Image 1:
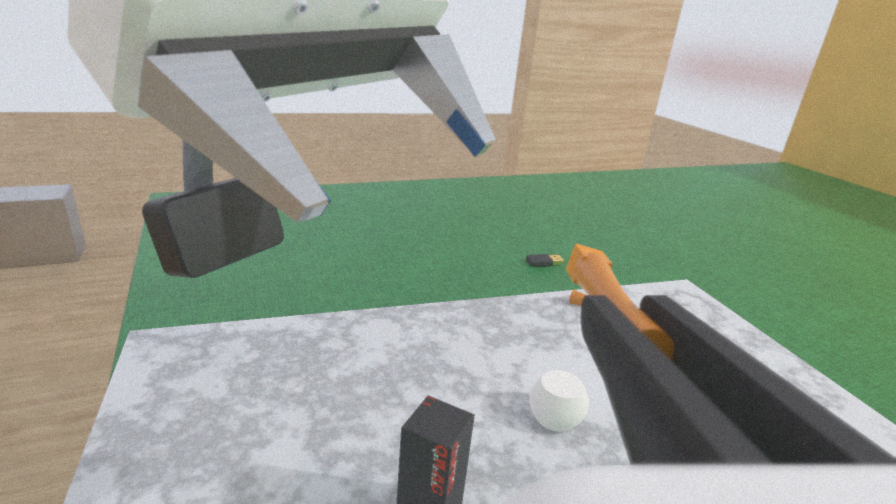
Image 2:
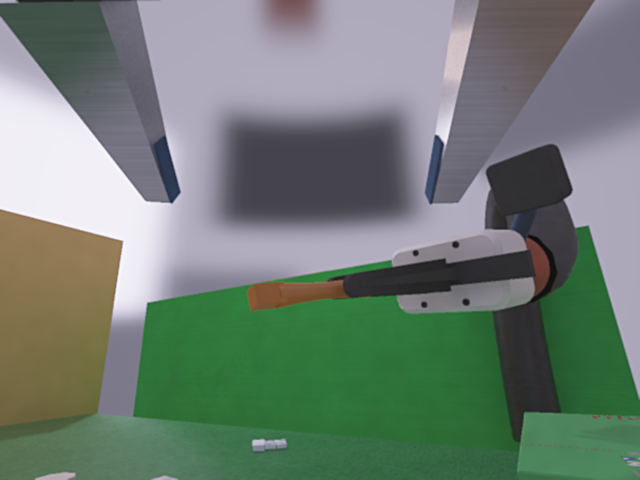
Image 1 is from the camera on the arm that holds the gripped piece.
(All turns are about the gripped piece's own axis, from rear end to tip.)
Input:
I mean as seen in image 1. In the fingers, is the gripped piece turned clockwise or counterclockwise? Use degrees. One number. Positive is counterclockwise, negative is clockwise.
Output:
-15.6

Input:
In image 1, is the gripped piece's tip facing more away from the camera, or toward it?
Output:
Away
